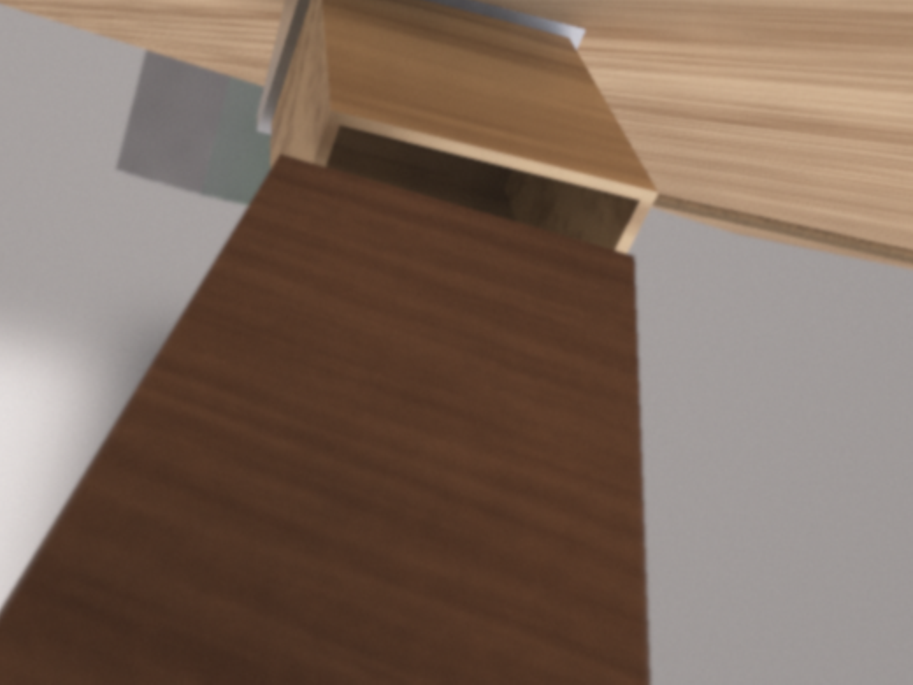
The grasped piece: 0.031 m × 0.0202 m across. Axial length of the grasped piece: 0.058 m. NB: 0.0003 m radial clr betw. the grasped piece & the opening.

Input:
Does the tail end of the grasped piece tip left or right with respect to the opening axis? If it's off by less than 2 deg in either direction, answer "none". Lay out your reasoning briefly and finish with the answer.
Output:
Leading end at (426, 294)
30 mm back along its center line: (356, 551)
If it were straight, that would be at (481, 588)
The difference has a component of 114.4 px left
At about 15.32 px/mm, that's 114.4 / 15.32 = 7.5 mm
Its tail end leans asin(7.5 / 30) = 14° that way, so its leading end points right
Final answer: left

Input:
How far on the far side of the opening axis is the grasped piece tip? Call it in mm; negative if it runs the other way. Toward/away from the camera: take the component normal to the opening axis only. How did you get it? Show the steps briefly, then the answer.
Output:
Leading end at (426, 294), opening at (456, 245)
Gap along the axis ≈ 13.9 mm
Pushed straight in, it lands at (409, 207)
Its miss has a component of 45.2 px towards the camera
Scale that way ≈ 8.03 px/mm
Offset = 45.2 / 8.03 = 5.6 mm
Final answer: -5.6

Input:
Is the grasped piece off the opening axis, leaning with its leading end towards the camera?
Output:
no

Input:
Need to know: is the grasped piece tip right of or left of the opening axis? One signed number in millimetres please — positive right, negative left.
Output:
-3.8

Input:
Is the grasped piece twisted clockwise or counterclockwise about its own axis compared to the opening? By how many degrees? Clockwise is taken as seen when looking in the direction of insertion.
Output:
counterclockwise, 7 deg

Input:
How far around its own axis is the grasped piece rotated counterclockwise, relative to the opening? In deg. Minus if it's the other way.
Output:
7

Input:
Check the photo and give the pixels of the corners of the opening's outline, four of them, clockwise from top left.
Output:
(340, 124), (640, 200), (561, 353), (282, 287)
